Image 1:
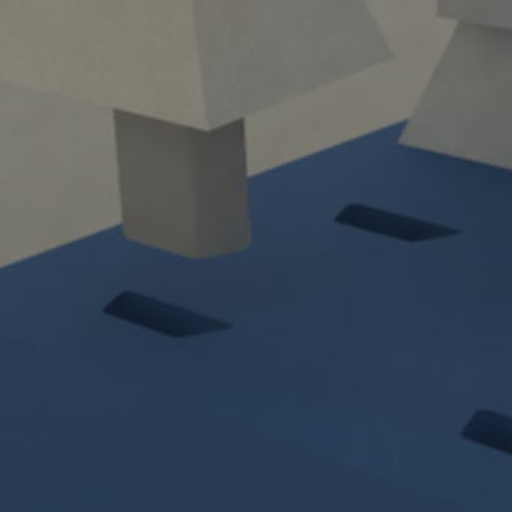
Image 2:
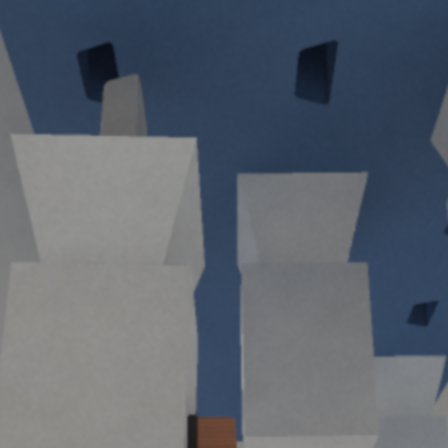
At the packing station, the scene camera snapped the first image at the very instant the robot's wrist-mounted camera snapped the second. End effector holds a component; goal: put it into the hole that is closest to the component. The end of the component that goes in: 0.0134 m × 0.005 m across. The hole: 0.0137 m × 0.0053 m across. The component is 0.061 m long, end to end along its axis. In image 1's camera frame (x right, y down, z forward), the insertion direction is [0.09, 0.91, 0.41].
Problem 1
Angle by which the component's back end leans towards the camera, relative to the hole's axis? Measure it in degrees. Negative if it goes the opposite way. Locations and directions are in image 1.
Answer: 1.4
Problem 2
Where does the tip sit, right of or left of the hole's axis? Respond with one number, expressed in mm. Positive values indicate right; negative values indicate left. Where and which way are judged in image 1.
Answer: 2
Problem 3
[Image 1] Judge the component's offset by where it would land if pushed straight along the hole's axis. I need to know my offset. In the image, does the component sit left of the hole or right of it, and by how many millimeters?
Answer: Right of it, 2 mm
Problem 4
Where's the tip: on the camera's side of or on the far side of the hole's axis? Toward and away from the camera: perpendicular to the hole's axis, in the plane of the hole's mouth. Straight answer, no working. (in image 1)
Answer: Far side
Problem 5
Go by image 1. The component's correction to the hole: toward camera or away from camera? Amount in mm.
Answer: Toward camera, 4 mm.
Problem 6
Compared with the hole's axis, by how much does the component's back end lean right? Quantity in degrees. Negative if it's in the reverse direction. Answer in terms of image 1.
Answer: -1.6
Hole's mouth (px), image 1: [159, 315]
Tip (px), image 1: [178, 240]
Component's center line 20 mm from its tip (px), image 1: [163, 21]
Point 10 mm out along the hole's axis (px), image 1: [154, 209]
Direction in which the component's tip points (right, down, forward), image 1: [0.12, 0.90, 0.43]
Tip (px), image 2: [126, 104]
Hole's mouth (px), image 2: [100, 76]
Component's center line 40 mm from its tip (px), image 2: [108, 374]
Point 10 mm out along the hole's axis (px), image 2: [98, 136]
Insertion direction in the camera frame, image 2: [-0.02, -0.95, 0.31]
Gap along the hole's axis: 6 mm
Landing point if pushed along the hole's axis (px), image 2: [127, 70]
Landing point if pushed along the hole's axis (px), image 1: [181, 300]
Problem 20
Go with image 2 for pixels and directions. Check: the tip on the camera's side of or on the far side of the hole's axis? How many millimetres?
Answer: Camera's side, 2 mm
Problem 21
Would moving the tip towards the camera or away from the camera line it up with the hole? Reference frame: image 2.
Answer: Away
